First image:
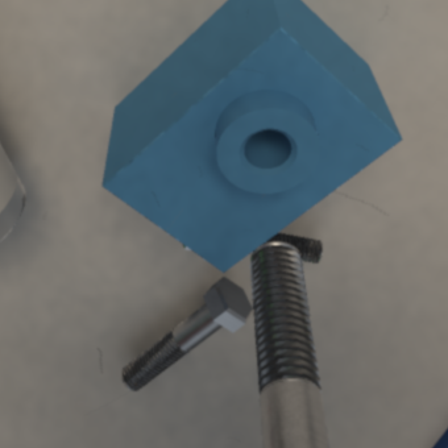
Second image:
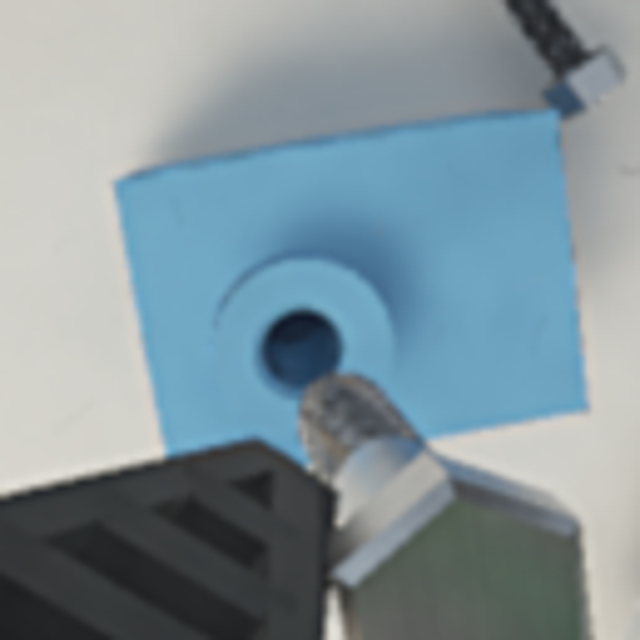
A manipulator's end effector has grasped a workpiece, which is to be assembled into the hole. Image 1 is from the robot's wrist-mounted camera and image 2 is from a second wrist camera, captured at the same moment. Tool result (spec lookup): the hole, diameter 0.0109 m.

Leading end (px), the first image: (275, 259)
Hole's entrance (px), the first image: (268, 152)
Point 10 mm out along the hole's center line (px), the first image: (272, 179)
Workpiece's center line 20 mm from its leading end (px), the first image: (285, 347)
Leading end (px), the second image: (342, 416)
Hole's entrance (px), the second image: (303, 351)
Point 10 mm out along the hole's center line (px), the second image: (308, 366)
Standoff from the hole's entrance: 33.7 mm
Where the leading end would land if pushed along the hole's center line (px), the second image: (317, 354)
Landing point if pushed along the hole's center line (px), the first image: (260, 155)
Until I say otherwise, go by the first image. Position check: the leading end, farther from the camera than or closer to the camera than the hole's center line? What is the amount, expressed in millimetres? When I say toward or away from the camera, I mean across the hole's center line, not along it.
0.4 mm farther
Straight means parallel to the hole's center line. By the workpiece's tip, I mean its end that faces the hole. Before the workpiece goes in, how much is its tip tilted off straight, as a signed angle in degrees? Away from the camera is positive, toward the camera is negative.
-2°
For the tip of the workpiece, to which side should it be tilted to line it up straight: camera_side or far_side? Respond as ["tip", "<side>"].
["tip", "far_side"]
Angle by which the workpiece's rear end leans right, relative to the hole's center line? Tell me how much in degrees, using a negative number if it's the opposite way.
-2
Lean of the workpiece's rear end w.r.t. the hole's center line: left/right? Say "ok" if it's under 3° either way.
ok
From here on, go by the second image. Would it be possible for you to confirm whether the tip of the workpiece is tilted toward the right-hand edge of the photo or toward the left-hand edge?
It is tilted toward the left-hand edge.
